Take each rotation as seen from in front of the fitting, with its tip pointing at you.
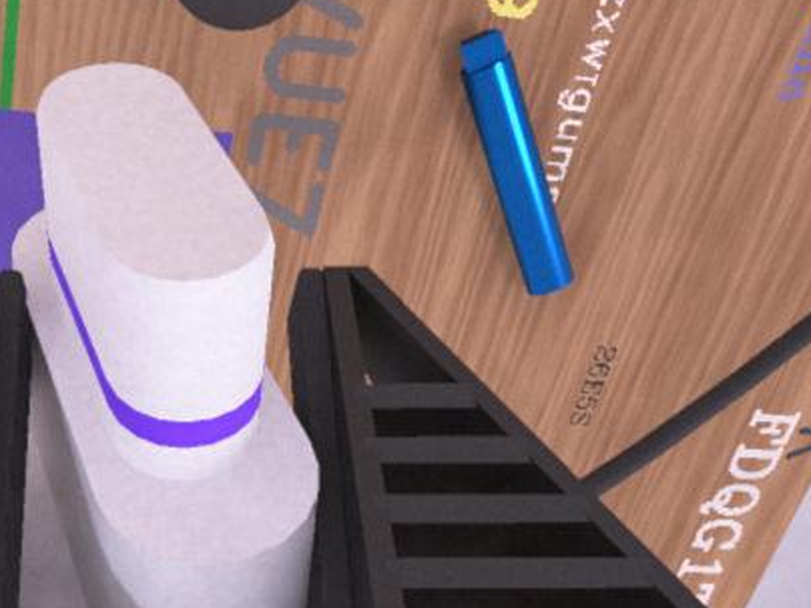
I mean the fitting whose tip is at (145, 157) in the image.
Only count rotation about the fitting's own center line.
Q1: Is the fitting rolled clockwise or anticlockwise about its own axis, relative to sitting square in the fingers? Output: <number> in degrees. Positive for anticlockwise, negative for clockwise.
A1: 18.5

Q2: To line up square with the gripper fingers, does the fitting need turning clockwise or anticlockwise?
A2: Clockwise
